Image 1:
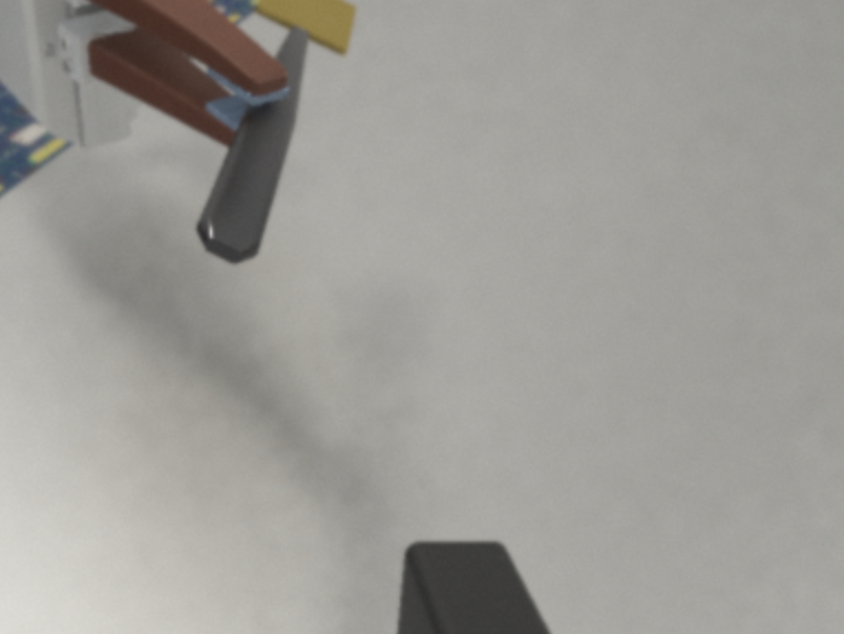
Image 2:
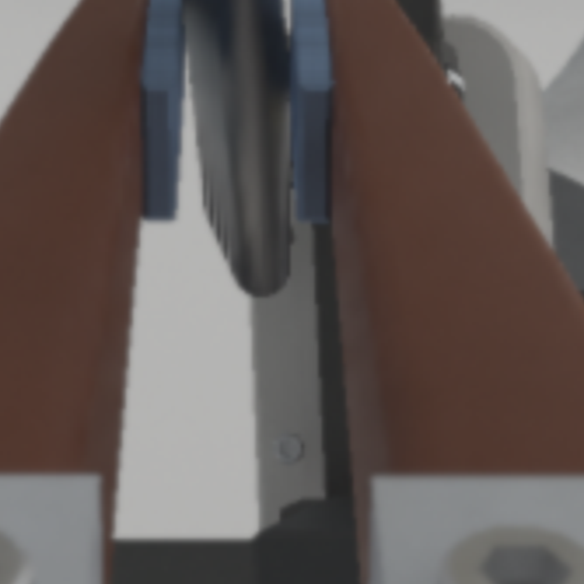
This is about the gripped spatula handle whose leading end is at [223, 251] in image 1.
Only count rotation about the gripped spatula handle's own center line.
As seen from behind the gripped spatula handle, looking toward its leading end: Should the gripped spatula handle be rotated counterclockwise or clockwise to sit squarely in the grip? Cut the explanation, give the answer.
clockwise
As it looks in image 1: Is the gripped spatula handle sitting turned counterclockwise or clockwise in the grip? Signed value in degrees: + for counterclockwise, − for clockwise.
-24
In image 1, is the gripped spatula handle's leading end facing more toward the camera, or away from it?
toward
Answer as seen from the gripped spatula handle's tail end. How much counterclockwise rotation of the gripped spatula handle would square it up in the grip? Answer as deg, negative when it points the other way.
-24
